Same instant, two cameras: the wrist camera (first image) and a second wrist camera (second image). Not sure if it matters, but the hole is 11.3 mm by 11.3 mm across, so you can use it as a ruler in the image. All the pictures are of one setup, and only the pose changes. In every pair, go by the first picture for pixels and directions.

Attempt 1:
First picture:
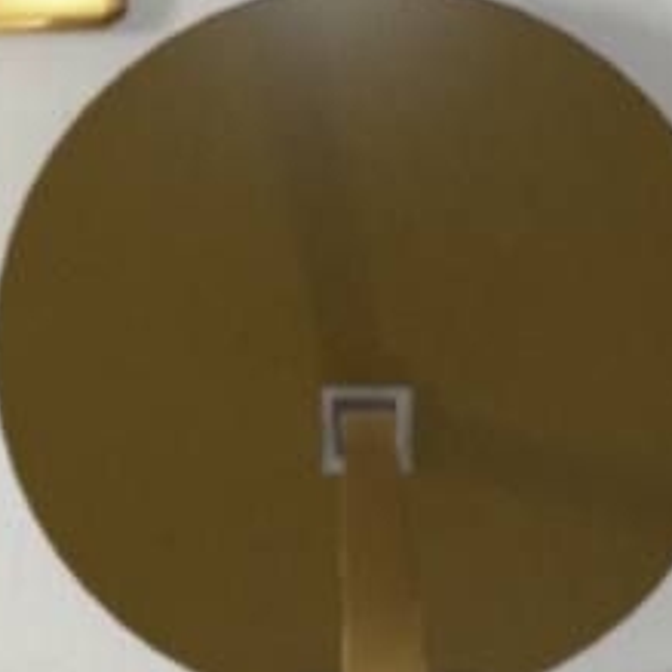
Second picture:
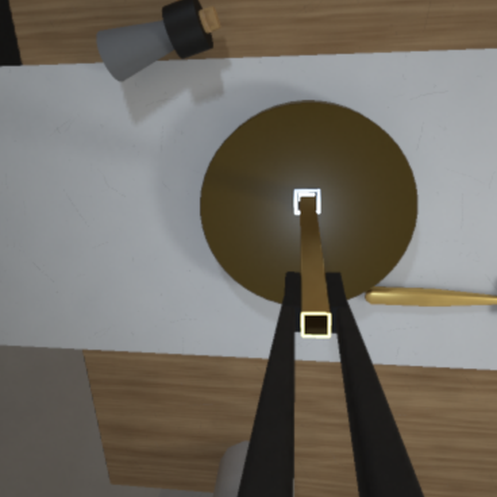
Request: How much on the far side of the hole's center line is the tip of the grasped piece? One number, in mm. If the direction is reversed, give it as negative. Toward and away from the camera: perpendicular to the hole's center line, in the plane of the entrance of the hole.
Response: 0

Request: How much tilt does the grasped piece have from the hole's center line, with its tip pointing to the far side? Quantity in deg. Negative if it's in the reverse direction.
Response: 0

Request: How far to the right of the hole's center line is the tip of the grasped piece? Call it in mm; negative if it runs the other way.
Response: 0

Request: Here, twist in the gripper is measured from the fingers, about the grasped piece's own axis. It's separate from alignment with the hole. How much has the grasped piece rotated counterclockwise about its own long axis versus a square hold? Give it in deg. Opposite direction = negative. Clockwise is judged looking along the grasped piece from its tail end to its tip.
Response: 0
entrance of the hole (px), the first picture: [367, 430]

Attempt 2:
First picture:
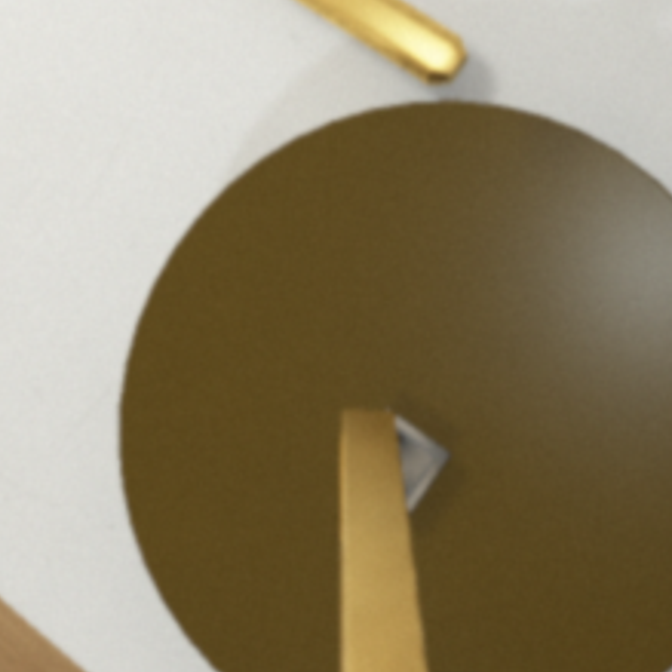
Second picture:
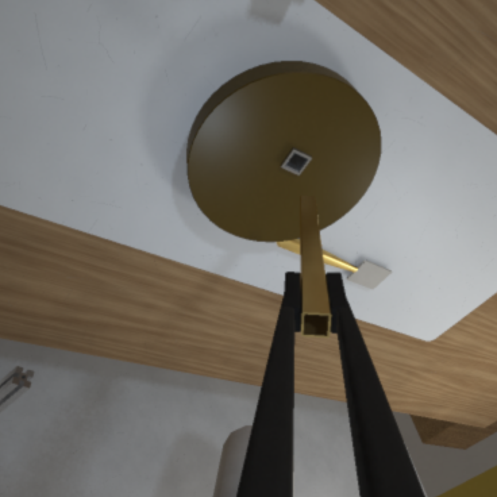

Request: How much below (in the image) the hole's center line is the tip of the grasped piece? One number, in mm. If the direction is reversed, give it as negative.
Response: -4

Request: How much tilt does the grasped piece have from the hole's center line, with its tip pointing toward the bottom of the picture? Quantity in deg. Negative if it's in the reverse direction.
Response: -20

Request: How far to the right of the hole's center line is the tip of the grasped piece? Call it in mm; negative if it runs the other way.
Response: +3

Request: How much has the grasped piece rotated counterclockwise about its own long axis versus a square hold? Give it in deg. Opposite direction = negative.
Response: -3
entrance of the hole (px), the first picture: [396, 463]

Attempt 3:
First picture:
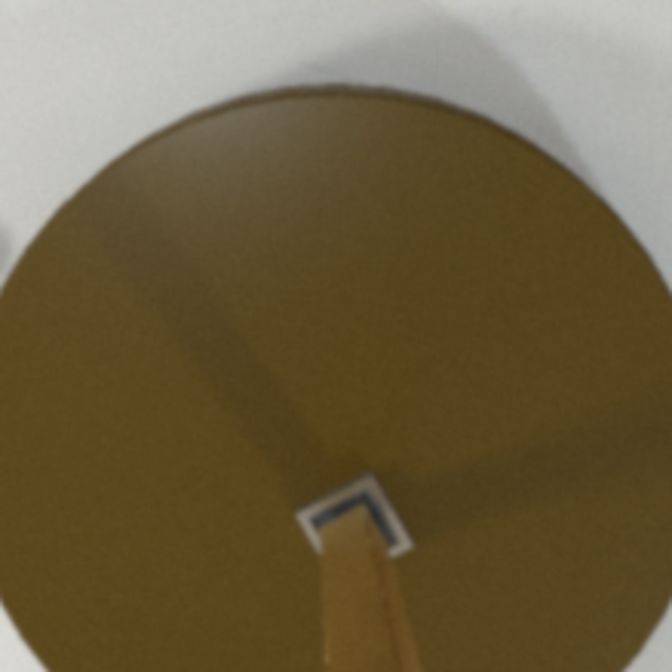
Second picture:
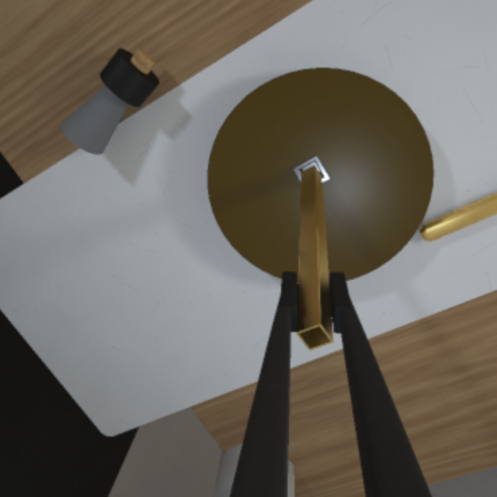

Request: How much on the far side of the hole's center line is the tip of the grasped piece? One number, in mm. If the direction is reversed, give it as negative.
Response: 0

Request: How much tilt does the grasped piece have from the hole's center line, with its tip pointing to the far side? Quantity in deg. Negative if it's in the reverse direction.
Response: +11

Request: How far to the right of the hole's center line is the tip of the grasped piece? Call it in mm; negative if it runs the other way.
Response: 0

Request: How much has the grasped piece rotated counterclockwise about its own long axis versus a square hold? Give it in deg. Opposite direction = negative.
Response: +29
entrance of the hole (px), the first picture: [354, 530]
